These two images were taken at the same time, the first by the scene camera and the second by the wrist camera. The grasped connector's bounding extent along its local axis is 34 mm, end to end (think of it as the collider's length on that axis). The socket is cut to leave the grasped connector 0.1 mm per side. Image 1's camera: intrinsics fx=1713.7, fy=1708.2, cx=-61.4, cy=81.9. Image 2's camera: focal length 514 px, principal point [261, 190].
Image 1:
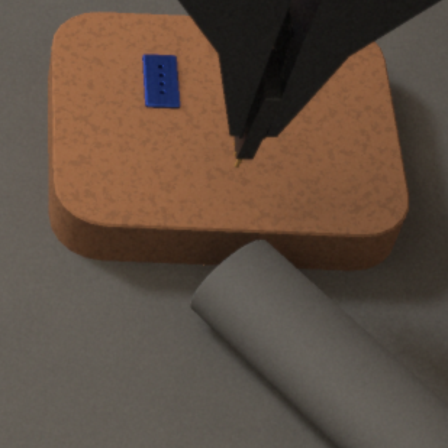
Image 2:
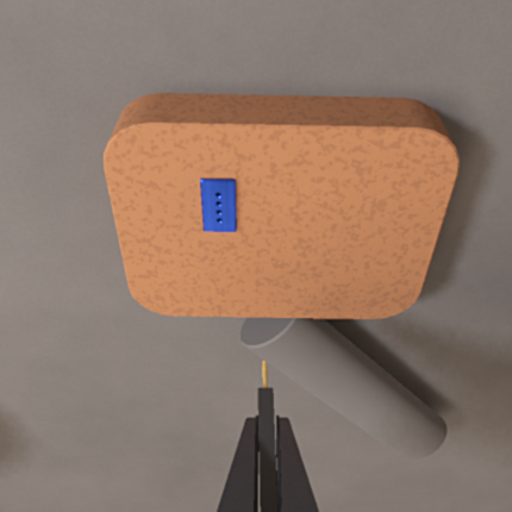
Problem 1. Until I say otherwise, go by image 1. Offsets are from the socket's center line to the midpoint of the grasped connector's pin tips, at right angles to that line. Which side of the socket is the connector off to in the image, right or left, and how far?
Right, 19.1 mm

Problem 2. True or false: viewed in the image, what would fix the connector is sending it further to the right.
False

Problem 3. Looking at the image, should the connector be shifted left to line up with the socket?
Yes

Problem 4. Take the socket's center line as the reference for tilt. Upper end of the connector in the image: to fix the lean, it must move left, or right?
left

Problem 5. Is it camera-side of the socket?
Yes.

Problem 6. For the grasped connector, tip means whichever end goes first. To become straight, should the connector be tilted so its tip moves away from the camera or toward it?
It should be tilted so its tip moves toward the camera.
